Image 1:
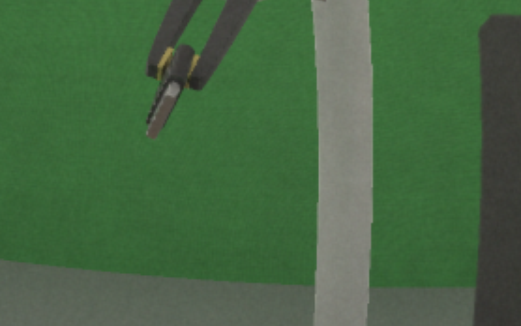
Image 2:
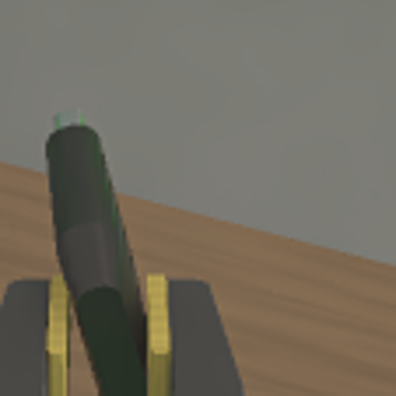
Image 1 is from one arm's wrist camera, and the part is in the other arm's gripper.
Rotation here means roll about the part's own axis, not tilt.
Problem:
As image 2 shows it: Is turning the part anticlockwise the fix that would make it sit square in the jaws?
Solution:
no
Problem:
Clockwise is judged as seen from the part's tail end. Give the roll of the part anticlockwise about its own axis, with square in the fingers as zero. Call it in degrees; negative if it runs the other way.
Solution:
+13.8
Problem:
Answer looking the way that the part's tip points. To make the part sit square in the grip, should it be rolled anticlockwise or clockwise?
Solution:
clockwise
